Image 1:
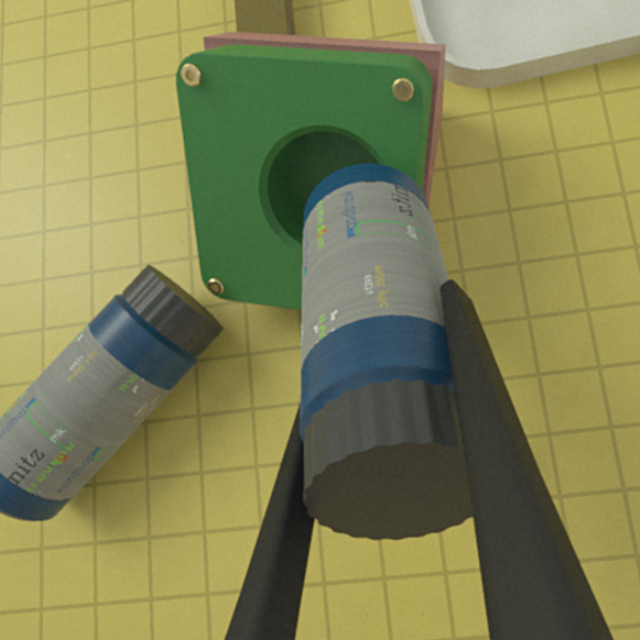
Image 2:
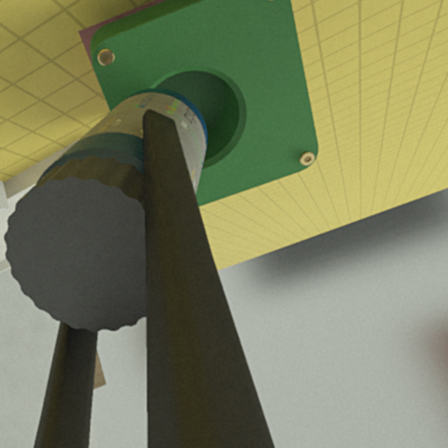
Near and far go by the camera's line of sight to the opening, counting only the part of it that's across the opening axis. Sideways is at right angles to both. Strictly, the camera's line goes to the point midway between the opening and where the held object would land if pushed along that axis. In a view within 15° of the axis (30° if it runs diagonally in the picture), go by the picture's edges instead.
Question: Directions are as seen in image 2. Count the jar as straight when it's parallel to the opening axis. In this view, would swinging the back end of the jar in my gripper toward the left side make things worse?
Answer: Yes
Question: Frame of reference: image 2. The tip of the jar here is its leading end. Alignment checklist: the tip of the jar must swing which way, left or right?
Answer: left
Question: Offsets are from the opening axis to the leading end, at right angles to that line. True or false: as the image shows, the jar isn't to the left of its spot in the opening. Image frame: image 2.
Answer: False
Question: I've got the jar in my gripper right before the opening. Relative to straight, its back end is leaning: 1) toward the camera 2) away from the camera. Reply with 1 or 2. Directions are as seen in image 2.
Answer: 1
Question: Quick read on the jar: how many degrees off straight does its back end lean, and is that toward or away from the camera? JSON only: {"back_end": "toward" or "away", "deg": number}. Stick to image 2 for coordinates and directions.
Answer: {"back_end": "toward", "deg": 14}
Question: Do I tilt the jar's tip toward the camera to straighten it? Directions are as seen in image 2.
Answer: Yes.
